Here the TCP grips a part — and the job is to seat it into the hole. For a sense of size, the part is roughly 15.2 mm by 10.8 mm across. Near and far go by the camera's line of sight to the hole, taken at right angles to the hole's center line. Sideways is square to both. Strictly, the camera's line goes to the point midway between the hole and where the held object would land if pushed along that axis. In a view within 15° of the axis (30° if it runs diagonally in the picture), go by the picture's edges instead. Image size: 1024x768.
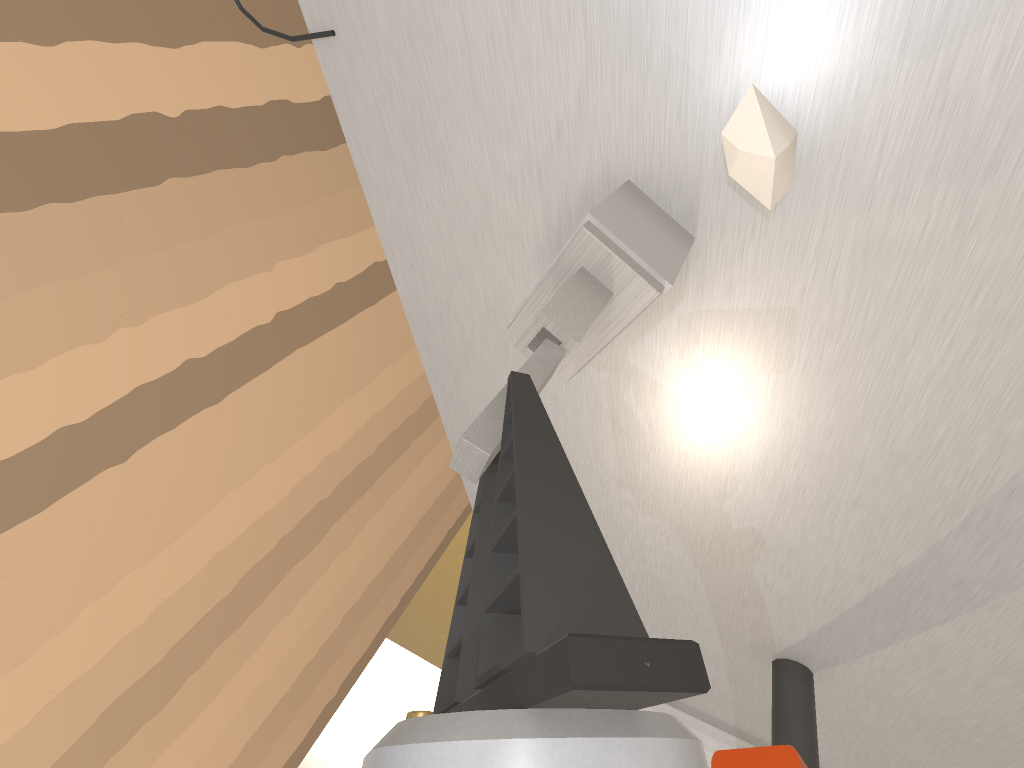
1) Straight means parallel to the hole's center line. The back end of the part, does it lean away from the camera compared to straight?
No

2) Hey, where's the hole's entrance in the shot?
(544, 344)

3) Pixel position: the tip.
(549, 356)

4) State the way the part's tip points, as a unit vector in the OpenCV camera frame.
[0.38, -0.47, 0.80]

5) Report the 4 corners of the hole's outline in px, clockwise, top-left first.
(543, 326), (562, 342), (544, 361), (526, 346)

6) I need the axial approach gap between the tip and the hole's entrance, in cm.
0.44

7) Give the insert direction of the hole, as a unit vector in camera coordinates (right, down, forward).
[0.45, -0.56, 0.70]

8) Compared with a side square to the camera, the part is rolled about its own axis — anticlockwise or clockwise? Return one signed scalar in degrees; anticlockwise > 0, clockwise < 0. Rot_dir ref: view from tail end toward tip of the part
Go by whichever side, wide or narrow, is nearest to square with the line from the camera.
9

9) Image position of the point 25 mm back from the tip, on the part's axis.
(530, 381)

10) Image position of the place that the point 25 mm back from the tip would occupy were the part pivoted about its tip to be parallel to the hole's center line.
(526, 386)

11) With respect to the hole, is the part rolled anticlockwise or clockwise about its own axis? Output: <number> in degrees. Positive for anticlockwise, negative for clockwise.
13

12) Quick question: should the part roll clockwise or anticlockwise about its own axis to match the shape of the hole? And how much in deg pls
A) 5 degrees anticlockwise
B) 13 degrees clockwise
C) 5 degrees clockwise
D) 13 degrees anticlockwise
B

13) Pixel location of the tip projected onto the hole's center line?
(540, 349)
